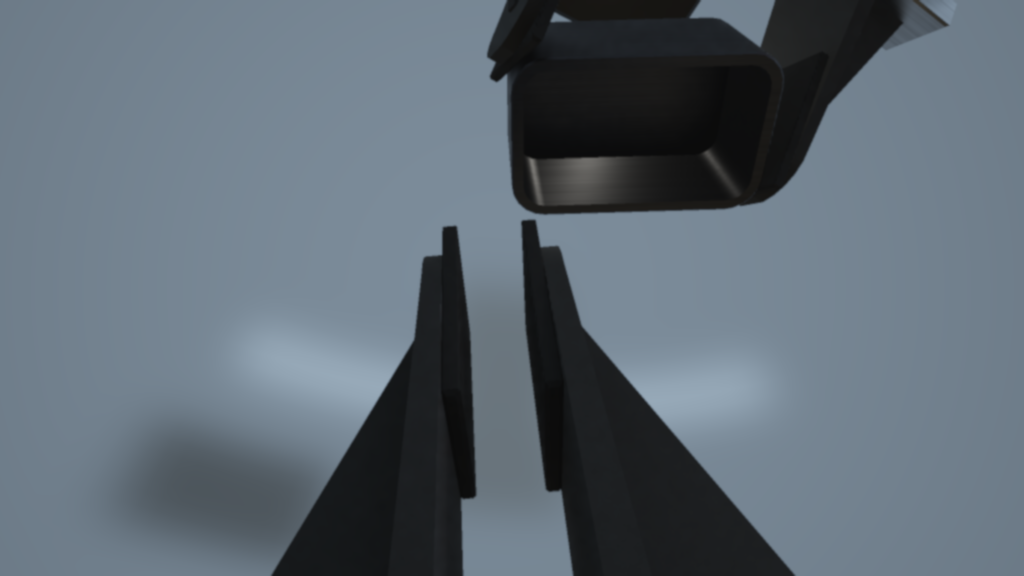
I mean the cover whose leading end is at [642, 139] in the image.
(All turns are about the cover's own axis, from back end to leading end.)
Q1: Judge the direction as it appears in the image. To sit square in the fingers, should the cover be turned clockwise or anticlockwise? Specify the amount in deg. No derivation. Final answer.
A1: Clockwise, 32°
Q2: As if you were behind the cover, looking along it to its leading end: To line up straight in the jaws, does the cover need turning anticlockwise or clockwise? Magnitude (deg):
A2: Anticlockwise, 32°
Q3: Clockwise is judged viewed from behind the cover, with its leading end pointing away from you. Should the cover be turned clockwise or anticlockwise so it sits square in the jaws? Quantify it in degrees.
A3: Anticlockwise, 32°
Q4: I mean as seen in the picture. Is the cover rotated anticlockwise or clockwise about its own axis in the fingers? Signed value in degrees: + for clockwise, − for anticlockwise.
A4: -32
